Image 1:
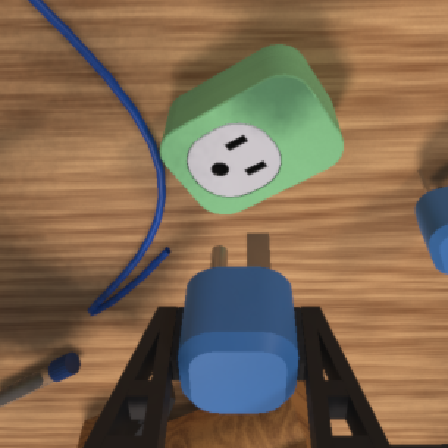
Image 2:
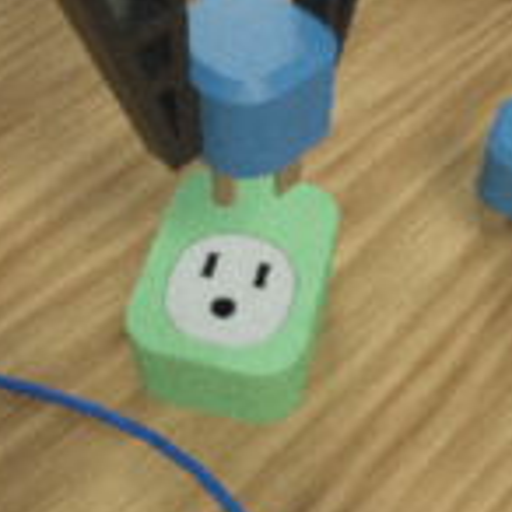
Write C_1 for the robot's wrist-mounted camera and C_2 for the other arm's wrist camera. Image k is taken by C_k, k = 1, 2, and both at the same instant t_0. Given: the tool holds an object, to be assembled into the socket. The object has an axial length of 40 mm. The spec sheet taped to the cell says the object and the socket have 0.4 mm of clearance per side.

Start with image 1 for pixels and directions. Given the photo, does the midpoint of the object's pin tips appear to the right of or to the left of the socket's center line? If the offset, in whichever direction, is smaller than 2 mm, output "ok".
Right
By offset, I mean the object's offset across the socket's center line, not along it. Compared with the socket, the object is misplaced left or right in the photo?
Right
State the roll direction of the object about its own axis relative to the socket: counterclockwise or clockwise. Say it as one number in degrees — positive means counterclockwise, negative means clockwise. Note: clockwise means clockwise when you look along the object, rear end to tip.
-32
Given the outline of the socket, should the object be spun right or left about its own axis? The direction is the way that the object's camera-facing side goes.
Left
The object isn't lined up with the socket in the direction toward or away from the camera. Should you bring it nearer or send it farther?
Nearer
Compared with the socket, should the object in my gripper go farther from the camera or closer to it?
It should go closer to the camera.
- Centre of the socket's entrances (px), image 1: (233, 162)
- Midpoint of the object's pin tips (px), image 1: (239, 250)
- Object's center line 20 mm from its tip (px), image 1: (239, 309)
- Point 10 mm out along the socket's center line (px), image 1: (233, 180)
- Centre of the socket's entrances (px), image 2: (230, 287)
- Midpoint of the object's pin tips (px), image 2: (246, 184)
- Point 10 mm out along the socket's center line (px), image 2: (228, 261)
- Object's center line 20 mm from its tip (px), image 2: (245, 112)
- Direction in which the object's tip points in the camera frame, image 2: [0.03, 0.64, 0.77]
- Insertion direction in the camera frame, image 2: [0.03, 0.64, 0.77]
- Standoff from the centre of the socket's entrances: 37.2 mm
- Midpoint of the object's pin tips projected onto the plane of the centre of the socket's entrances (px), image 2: (248, 291)
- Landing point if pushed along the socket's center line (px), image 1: (240, 170)
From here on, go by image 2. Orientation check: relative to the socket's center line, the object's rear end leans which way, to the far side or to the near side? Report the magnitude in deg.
0°
